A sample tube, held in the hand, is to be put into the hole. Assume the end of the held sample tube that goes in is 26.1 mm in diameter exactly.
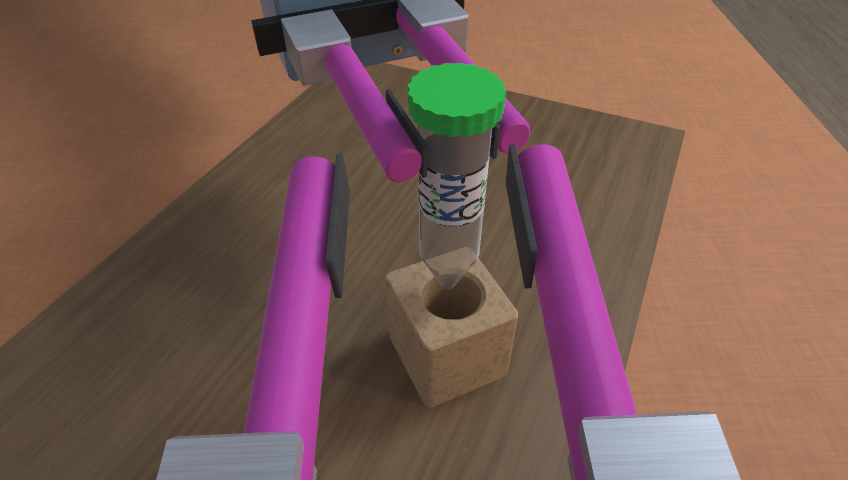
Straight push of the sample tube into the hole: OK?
No. Swing the sample tube's top 2.5° to the far side, pivoting on its lower end. Move the sample tube 2.0 mm right and 1.5 mm to the near side. Then guide it straight in.
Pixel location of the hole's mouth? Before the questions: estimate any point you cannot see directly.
(451, 293)
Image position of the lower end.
(447, 283)
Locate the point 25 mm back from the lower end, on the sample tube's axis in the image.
(449, 247)
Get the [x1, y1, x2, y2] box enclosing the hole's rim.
[421, 271, 481, 316]
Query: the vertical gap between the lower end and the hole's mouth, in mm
4.6
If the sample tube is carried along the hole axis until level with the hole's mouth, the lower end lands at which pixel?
(447, 290)
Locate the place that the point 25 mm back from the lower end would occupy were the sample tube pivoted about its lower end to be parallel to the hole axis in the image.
(449, 245)
